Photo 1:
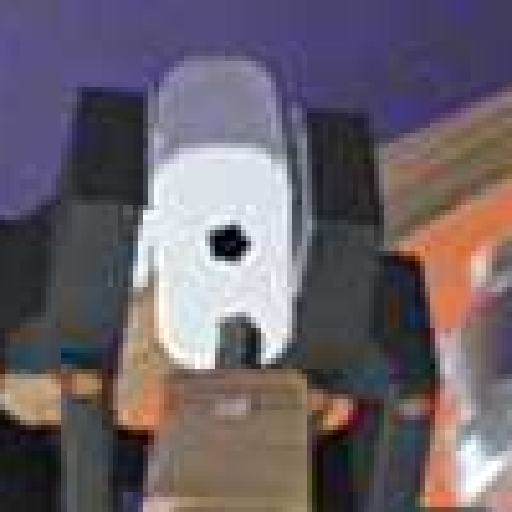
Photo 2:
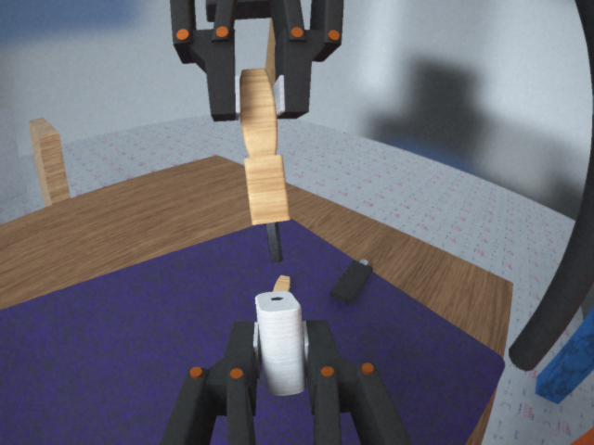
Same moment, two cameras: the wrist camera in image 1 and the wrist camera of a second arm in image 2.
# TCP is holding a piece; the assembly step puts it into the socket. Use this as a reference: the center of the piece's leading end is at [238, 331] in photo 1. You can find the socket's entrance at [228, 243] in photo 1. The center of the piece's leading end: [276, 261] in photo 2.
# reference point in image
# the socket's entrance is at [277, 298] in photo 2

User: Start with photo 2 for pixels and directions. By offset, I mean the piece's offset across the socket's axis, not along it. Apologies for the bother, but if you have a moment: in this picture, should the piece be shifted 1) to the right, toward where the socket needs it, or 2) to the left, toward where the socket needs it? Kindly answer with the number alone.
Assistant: 2
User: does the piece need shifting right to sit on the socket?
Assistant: no
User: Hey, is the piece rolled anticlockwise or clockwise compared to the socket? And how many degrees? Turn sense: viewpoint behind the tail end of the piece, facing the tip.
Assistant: Hard to tell from this view: probably between 15 degrees clockwise and 16 degrees anticlockwise. A closer look or another angle would help.
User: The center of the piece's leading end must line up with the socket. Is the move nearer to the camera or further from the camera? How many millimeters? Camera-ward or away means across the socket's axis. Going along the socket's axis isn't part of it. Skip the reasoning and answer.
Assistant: 4.0 mm further
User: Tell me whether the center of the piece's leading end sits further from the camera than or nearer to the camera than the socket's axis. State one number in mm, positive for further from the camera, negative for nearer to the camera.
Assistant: -4.0
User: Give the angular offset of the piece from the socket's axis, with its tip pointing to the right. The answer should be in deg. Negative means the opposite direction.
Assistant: 3
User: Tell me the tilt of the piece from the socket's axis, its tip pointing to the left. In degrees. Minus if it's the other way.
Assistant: -3
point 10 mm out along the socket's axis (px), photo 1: [230, 275]
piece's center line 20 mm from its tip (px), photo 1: [233, 412]
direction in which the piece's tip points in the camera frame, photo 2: [0.13, 0.99, 0.06]
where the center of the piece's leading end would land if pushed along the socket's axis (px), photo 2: [279, 301]
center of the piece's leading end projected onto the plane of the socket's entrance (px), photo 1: [234, 273]
